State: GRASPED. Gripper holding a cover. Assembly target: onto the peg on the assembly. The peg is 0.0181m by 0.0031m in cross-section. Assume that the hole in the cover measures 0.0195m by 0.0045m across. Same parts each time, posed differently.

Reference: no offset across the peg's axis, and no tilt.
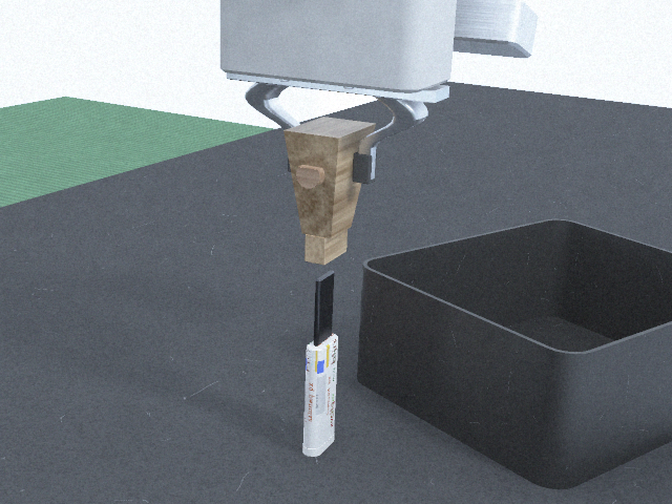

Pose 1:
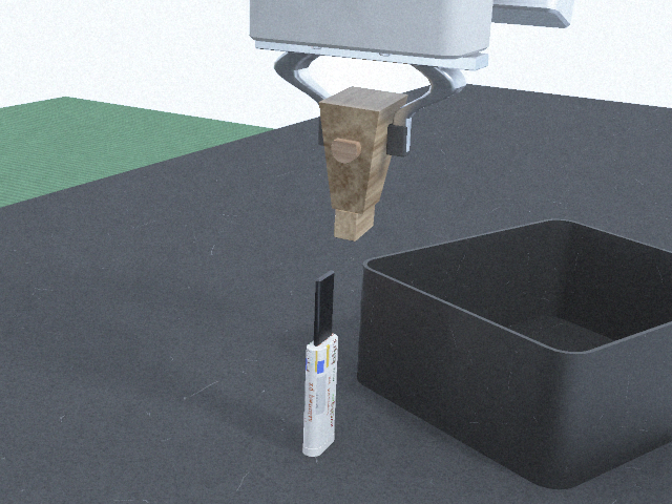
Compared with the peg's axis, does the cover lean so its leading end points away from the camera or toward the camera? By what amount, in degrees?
Away, 3 degrees
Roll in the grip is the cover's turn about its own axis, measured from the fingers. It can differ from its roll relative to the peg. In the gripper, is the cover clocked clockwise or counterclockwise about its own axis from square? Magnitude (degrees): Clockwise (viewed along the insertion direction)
Counterclockwise, 4 degrees
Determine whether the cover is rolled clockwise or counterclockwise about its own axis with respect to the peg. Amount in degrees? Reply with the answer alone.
Counterclockwise, 4 degrees
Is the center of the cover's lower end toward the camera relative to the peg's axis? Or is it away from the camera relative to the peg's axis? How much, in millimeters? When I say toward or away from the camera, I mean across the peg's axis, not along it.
Toward, 11.4 mm
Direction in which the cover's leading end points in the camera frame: [-0.07, 0.93, 0.36]

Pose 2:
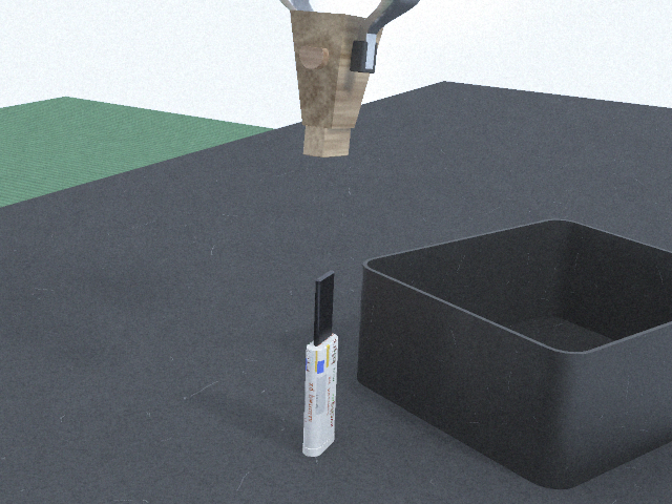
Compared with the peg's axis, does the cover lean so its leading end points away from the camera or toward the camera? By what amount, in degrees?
Toward, 7 degrees
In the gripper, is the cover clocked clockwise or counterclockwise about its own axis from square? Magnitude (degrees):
Counterclockwise, 24 degrees
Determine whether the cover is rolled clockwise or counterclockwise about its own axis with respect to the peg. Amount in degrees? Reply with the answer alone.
Clockwise, 3 degrees
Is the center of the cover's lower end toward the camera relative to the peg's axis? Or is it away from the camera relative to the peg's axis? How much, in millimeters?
Toward, 4.3 mm
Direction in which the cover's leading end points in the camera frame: [-0.09, 0.98, 0.19]

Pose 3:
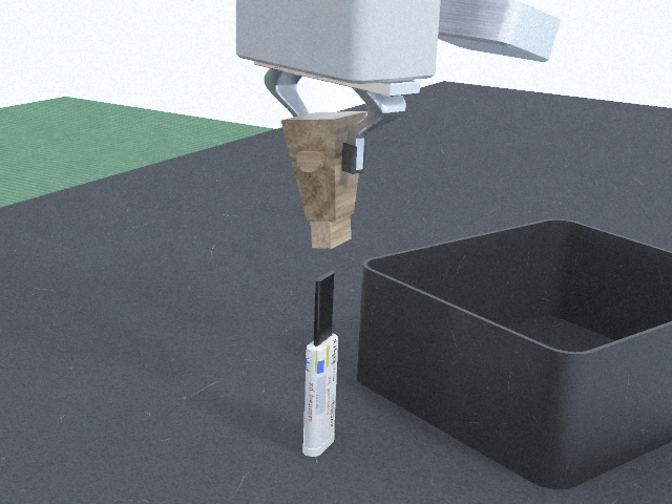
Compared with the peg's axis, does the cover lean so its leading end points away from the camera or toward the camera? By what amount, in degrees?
Toward, 6 degrees
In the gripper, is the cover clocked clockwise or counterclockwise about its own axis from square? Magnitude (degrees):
Counterclockwise, 28 degrees
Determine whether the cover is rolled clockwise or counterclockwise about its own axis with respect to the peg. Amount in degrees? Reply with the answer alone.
Counterclockwise, 2 degrees
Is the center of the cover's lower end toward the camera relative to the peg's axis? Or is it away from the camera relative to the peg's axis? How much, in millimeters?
Away, 16.0 mm
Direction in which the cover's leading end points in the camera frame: [0.05, 0.98, 0.21]

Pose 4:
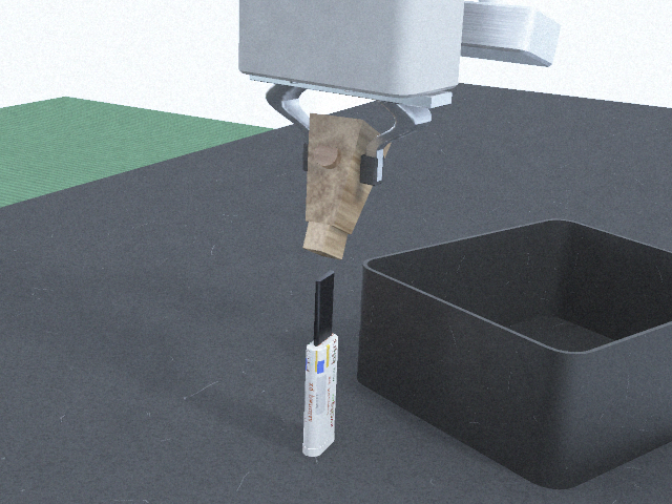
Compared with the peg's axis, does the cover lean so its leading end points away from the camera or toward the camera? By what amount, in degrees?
Toward, 23 degrees
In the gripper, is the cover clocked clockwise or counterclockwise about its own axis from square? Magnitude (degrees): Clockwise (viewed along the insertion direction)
Counterclockwise, 10 degrees
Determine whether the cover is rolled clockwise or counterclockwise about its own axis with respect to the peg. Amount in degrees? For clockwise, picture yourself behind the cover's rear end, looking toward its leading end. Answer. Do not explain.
0 degrees
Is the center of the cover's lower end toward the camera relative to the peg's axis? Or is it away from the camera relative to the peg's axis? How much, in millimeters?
Toward, 0.5 mm
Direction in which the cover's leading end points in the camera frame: [-0.22, 0.97, -0.08]

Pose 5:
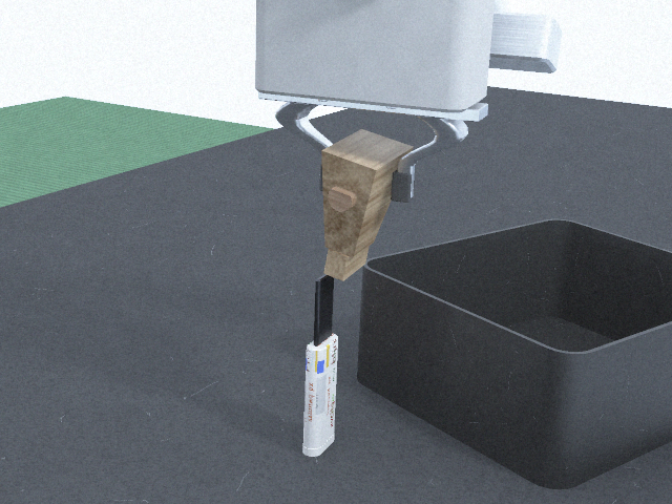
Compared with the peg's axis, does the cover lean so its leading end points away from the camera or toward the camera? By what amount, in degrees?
Away, 9 degrees
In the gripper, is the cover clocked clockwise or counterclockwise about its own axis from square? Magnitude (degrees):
Clockwise, 7 degrees
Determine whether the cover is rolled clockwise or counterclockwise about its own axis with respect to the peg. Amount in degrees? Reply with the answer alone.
Clockwise, 1 degree
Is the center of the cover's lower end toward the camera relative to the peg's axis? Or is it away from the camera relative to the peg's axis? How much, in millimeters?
Away, 2.1 mm
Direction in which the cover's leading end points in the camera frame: [-0.17, 0.88, 0.45]

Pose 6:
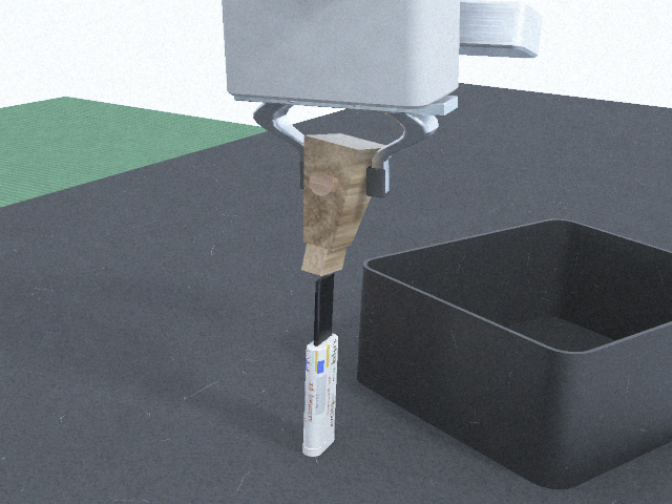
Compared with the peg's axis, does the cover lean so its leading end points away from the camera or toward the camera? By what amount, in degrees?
Toward, 5 degrees
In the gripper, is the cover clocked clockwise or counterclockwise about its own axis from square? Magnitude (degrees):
Counterclockwise, 1 degree
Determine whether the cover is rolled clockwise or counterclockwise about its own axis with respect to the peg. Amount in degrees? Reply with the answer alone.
0 degrees
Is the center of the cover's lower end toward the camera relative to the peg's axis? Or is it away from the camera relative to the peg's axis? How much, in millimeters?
Toward, 3.7 mm
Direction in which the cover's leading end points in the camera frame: [-0.20, 0.95, 0.22]
